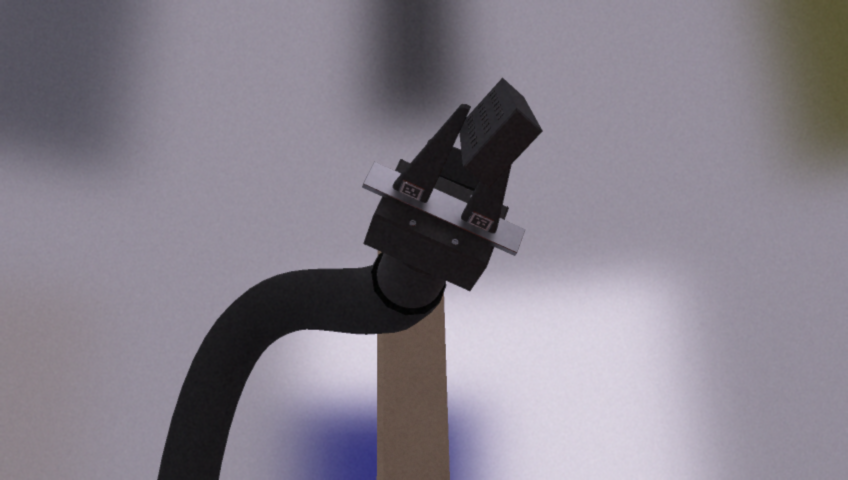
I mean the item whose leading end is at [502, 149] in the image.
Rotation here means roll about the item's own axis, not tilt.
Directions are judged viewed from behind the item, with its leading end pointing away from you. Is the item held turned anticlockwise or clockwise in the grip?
Anticlockwise
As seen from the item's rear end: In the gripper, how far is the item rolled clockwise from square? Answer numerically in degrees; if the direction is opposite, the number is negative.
-18
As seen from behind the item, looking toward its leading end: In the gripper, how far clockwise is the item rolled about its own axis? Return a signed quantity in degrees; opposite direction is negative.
-18
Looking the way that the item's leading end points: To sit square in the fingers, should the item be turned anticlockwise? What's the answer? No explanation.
No
